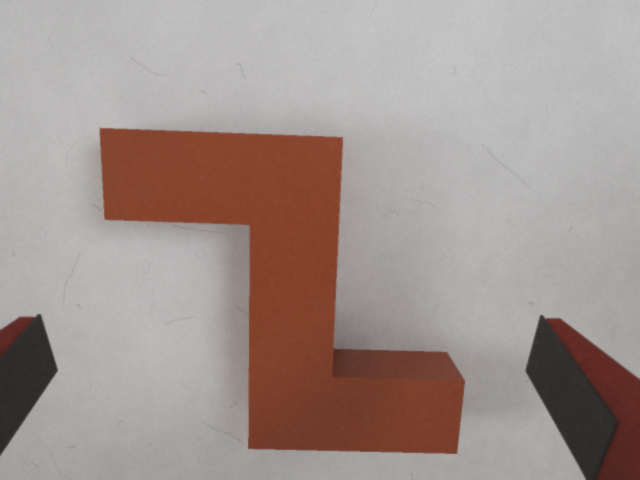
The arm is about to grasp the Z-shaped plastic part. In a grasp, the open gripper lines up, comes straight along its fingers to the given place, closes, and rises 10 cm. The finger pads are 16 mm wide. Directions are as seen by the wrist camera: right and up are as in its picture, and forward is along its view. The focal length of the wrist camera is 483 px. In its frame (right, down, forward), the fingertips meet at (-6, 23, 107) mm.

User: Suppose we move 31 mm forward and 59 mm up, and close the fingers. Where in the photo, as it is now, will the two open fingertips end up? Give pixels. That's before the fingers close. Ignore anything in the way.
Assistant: (112, 113) and (486, 116)

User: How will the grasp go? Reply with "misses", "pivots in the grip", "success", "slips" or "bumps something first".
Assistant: misses
